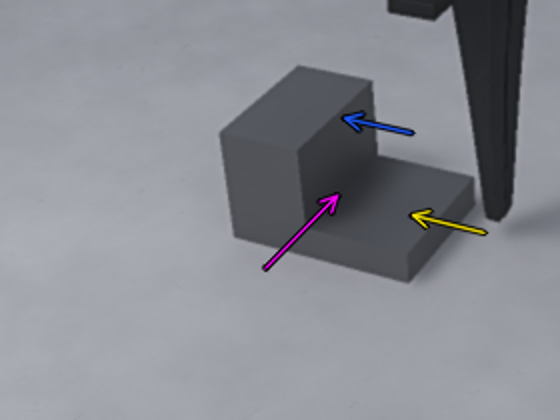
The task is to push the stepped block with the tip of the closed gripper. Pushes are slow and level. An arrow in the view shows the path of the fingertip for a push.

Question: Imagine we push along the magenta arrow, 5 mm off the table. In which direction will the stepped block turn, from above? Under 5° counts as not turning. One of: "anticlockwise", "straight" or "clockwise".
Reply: straight
